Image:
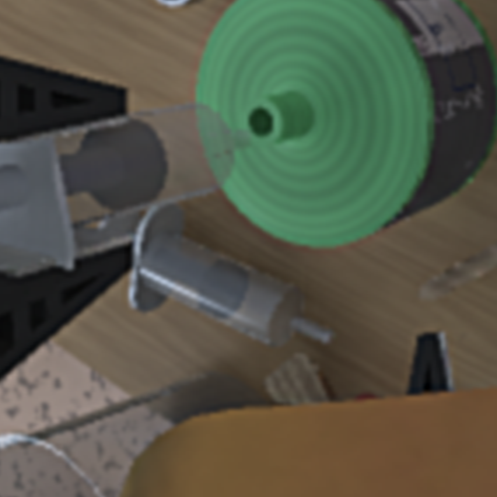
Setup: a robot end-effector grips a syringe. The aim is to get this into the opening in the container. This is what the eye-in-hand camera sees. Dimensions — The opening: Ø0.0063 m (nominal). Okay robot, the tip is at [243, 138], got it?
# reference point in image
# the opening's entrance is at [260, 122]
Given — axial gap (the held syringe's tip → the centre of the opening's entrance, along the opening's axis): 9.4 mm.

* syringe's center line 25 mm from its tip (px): [159, 156]
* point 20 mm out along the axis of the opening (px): [200, 135]
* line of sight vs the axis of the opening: 36 degrees
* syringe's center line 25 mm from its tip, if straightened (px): [160, 158]
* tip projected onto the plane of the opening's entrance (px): [270, 132]
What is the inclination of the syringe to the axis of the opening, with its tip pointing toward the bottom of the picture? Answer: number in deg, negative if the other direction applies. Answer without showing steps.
1
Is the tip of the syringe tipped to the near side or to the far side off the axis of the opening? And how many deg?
0 degrees
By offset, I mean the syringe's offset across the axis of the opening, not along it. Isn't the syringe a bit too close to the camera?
Yes
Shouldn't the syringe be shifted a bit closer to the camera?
No
